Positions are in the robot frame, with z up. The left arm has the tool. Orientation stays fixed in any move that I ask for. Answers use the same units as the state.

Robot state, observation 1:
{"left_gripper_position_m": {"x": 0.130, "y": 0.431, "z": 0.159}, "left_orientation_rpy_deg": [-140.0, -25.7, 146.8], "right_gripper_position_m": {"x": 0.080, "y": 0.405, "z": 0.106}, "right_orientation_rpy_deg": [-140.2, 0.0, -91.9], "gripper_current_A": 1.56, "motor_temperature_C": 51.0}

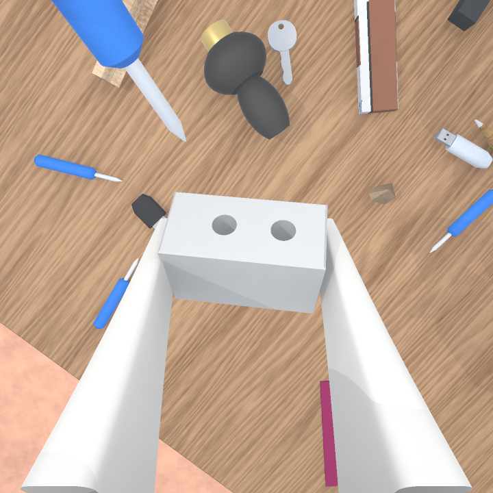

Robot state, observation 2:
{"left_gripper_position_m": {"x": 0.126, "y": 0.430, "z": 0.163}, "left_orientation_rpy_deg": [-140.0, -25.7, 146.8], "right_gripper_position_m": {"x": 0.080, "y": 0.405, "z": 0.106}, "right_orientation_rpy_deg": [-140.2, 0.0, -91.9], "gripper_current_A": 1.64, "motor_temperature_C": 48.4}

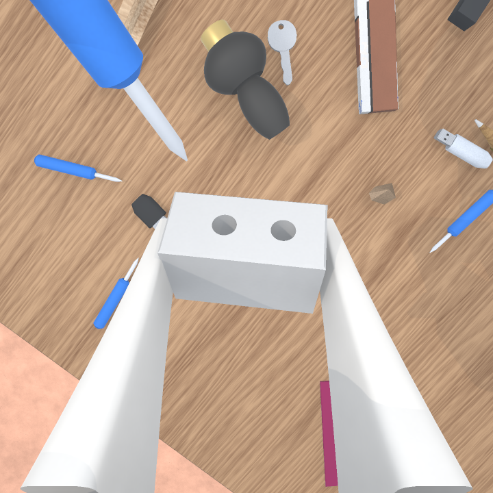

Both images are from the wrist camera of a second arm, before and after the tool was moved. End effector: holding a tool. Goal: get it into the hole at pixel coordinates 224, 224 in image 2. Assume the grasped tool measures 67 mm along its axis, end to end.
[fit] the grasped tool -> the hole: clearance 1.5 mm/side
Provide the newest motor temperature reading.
48.4 C

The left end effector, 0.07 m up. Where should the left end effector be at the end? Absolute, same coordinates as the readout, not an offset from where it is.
{"x": 0.126, "y": 0.430, "z": 0.233}

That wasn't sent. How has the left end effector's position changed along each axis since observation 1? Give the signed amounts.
{"x": -0.004, "y": -0.001, "z": 0.004}
